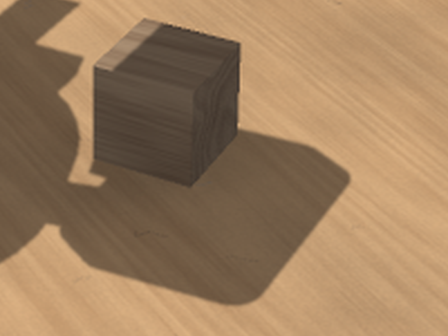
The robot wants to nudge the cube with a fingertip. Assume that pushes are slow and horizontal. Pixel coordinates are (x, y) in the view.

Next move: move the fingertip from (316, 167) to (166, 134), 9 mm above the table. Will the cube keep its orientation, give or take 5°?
No.
